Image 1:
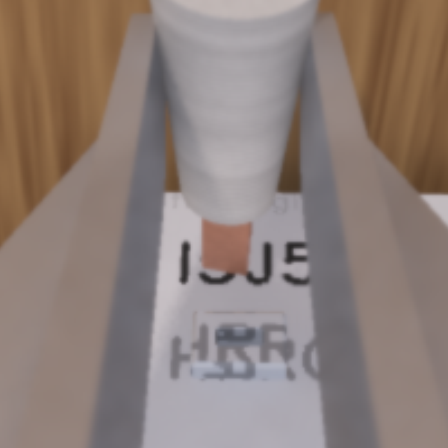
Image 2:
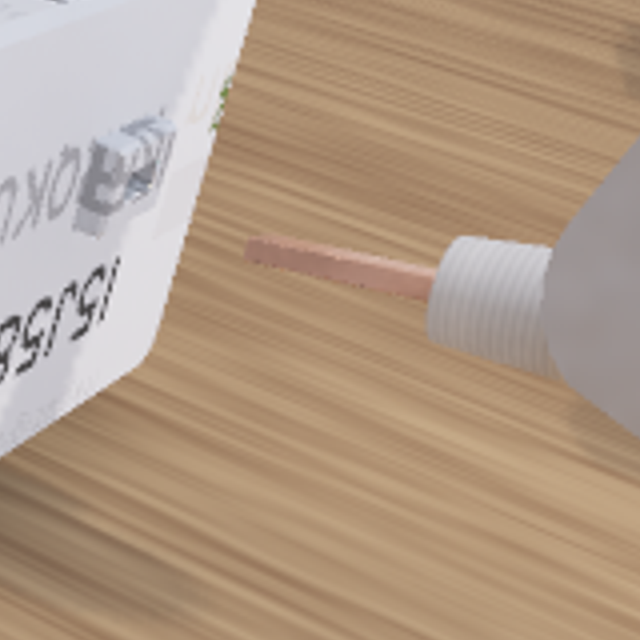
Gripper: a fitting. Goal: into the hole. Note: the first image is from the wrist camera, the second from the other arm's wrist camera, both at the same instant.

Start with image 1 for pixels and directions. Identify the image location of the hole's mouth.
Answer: [239, 336]

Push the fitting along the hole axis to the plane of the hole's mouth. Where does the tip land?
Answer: [226, 319]

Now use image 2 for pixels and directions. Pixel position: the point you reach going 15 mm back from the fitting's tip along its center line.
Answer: [479, 296]

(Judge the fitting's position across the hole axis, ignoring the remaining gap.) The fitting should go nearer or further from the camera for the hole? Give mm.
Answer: Nearer, 2.0 mm.

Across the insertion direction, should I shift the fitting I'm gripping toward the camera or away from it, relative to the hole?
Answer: I should shift it toward the camera.

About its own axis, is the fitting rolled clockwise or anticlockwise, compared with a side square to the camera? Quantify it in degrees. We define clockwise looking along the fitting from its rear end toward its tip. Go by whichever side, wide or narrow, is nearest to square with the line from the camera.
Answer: Hard to tell from this view: probably between 4° anticlockwise and 33° anticlockwise. A closer look or another angle would help.

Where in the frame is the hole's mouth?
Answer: [141, 181]

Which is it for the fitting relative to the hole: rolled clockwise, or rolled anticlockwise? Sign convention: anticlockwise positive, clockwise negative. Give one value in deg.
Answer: -10

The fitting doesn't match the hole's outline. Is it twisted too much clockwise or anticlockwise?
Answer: clockwise

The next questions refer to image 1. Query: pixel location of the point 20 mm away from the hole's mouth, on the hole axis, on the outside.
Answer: [239, 203]

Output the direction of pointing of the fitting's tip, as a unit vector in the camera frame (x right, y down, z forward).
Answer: [-0.01, 0.64, 0.77]

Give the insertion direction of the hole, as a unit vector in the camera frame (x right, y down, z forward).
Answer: [0.01, 0.75, 0.66]

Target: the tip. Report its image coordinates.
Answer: [225, 264]

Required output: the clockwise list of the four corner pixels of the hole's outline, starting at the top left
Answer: [215, 328], [263, 328], [263, 345], [215, 345]

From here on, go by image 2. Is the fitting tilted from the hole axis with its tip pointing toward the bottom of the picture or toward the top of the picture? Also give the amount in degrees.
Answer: down, 8°

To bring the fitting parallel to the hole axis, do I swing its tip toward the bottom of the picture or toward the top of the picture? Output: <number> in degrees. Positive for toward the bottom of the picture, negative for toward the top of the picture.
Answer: -8

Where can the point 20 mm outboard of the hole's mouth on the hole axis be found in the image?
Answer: [420, 282]

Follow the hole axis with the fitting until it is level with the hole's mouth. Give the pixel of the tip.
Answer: [141, 204]

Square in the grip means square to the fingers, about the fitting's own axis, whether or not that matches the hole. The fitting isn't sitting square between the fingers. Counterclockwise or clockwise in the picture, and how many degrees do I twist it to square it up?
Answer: Counterclockwise, 11°

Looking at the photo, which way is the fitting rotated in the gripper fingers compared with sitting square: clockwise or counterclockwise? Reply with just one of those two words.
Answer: clockwise

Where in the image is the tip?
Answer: [256, 246]

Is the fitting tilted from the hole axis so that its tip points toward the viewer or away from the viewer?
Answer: away
